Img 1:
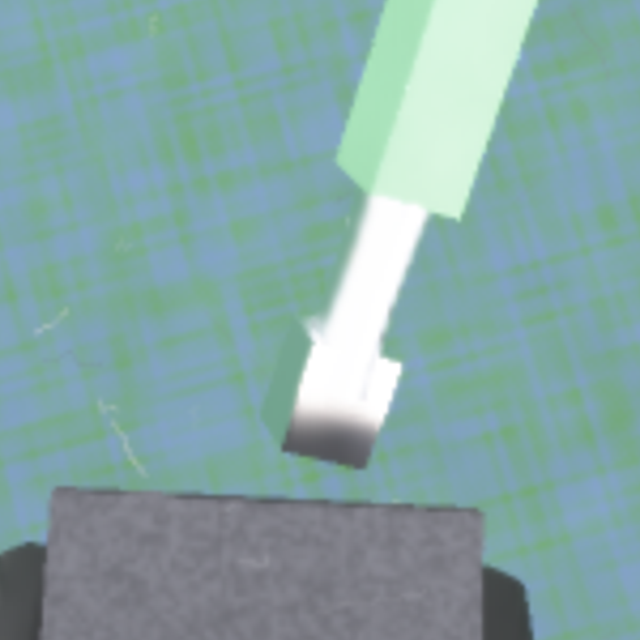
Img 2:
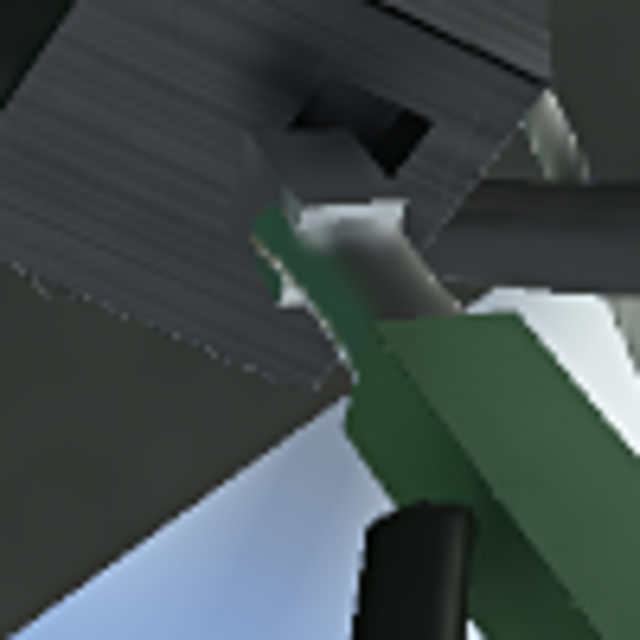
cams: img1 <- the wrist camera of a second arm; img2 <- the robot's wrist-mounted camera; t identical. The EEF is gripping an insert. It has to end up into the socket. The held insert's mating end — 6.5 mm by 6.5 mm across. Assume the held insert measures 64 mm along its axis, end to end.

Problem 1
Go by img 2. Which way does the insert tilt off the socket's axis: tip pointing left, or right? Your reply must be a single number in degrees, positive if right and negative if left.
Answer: -24
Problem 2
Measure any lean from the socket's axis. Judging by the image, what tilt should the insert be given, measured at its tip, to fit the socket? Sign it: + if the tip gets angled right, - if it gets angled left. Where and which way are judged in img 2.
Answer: 24°
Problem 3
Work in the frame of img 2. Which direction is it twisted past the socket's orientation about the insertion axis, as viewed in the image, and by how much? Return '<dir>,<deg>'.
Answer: counterclockwise,16
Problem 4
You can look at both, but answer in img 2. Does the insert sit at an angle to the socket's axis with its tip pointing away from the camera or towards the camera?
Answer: Away
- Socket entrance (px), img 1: (334, 501)
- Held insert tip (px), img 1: (310, 444)
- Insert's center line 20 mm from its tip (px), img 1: (398, 182)
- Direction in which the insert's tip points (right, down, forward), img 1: [-0.30, 0.94, 0.13]
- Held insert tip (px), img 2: (285, 176)
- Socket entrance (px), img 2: (350, 139)
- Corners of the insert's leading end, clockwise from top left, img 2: (246, 131), (346, 126), (323, 220), (223, 227)
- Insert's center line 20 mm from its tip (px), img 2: (434, 375)
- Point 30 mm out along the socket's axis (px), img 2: (350, 504)
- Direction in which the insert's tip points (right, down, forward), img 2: [-0.46, -0.42, 0.78]
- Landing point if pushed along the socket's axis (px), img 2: (286, 134)
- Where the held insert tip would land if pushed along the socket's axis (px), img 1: (308, 500)
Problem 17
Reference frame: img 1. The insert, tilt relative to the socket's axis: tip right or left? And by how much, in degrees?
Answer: Left, 16 degrees
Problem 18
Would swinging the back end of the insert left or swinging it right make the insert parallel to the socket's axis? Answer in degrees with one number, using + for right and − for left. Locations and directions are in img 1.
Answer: -16
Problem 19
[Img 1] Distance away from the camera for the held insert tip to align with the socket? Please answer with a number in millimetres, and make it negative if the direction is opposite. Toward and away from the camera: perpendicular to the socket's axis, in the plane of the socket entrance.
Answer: -3.4
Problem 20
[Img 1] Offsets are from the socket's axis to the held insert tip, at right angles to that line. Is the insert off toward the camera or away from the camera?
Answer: away from the camera
